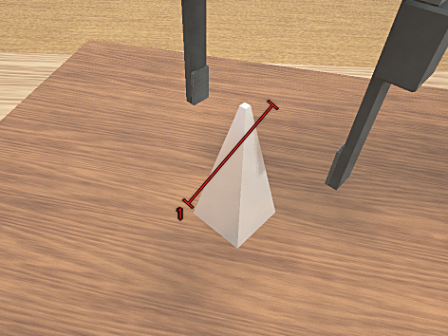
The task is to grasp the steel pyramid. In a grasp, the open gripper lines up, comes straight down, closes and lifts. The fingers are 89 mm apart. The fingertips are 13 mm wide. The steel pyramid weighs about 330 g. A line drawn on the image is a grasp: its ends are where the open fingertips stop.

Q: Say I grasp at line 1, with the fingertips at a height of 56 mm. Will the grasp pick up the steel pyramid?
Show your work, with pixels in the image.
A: Open fingertips: (188, 203) and (272, 104)
Way in: clear.
The fingers overlap it by 26 mm from their tips.
Width at the pads: 15 mm
Once gripped, the pads press on it about 10° from head-on.
Weight: about 330 g
Center of mass: (236, 189), 1 mm horizontally from the middle of where it's gripped
The pads can hold that.
Answer: Yes
